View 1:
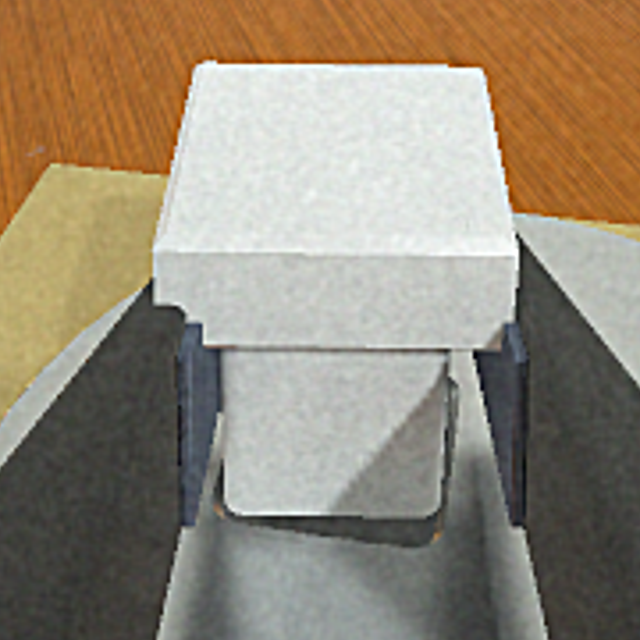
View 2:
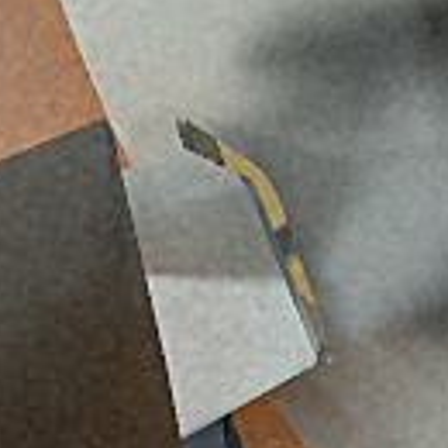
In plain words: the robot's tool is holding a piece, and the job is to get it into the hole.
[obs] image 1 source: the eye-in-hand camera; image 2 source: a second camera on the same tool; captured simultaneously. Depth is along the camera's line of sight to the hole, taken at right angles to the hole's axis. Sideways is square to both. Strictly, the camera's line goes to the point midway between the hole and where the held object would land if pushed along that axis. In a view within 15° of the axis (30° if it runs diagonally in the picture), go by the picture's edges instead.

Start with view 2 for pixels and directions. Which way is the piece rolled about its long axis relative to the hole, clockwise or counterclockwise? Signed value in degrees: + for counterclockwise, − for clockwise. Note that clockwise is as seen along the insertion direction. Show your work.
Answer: Across its tip, its midline runs from (217, 163) to (280, 320)
Matched to the hole, that would run from (223, 167) to (273, 315)
So it's rolled about 10° counterclockwise
Final answer: +10
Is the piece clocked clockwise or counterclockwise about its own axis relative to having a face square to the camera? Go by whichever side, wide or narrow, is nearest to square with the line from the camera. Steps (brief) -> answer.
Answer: Across its tip, its midline runs from (217, 163) to (280, 320)
Square to the camera, that would run from (207, 163) to (293, 325)
So it's rolled about 23° clockwise
Final answer: Clockwise
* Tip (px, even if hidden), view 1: (333, 439)
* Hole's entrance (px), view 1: (342, 441)
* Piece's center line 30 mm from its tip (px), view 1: (337, 190)
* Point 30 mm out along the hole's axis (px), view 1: (341, 196)
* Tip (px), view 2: (249, 242)
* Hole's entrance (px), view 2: (249, 232)
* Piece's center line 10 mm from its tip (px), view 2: (161, 289)
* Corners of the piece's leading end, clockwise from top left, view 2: (185, 148), (253, 179), (321, 349), (245, 295)
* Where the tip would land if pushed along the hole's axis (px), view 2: (252, 240)
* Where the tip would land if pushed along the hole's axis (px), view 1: (333, 442)
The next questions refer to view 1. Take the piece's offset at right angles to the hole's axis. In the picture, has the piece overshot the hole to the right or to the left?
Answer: It has overshot to the left.
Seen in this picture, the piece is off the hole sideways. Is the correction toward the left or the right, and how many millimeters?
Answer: Toward the right, 0.9 mm
